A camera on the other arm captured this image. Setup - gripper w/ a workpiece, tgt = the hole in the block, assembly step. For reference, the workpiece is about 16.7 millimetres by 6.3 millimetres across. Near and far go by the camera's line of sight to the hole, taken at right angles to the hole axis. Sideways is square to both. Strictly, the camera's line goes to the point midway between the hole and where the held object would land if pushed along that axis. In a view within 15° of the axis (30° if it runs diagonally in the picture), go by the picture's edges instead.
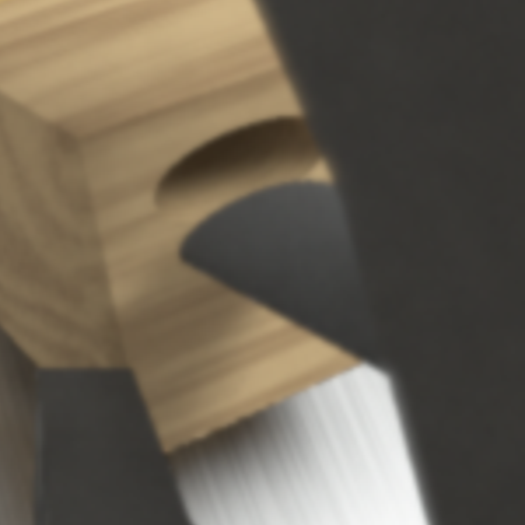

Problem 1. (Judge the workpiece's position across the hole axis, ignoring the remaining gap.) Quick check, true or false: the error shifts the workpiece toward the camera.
False
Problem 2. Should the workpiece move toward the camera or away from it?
toward
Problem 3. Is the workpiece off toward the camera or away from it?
away
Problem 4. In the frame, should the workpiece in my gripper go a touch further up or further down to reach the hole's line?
up
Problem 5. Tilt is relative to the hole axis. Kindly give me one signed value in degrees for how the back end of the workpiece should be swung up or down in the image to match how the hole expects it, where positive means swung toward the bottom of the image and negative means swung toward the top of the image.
+4°
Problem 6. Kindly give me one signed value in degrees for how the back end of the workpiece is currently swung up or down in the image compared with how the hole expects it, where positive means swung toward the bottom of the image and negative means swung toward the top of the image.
-4°
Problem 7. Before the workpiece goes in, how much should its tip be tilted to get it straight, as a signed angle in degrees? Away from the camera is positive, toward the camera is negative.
-5°
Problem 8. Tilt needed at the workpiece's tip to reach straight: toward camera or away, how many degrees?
Toward, 5°
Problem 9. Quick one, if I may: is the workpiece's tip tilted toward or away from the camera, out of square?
Away
